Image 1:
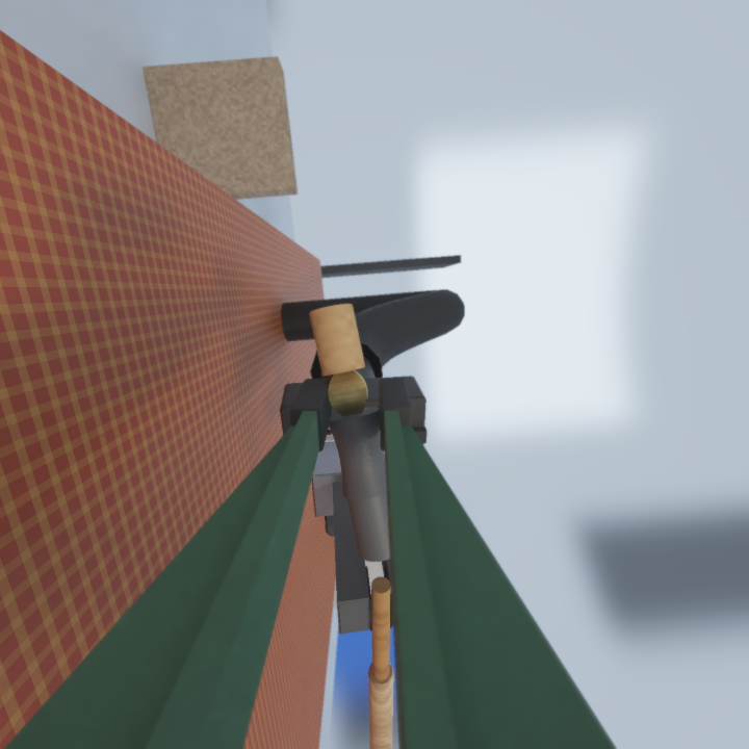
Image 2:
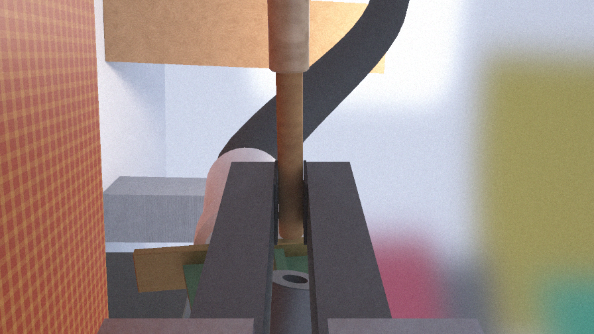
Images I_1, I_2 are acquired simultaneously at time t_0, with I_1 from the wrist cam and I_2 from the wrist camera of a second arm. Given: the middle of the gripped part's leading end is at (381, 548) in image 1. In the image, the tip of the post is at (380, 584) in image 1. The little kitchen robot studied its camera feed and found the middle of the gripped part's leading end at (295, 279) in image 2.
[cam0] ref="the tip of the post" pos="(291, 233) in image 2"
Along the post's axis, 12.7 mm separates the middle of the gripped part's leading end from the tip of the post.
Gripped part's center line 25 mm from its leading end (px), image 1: (368, 484)
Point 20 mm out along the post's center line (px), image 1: (380, 543)
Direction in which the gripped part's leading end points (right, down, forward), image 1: [0.20, 0.98, 0.06]
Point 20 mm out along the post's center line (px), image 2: (291, 289)
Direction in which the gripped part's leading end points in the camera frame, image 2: [0.15, -0.99, -0.05]
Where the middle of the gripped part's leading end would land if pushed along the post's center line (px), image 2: (294, 241)
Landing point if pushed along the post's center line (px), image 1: (381, 573)

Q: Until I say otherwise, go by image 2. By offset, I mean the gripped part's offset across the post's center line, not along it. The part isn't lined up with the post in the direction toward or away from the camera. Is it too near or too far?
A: Too near

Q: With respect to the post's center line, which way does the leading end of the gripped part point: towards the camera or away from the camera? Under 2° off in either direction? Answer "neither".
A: Away

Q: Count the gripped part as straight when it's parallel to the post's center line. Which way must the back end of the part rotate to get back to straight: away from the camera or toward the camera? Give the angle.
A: Away from the camera, 17°

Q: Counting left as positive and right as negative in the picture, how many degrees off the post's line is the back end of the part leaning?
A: 9°

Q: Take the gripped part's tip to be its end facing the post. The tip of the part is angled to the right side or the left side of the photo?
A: It is angled to the right side.

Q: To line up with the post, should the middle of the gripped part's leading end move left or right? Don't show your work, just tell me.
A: Left

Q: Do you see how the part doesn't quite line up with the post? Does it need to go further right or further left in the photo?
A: It needs to go further left.

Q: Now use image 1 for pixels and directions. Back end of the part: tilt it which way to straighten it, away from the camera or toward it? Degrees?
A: Toward the camera, 16°
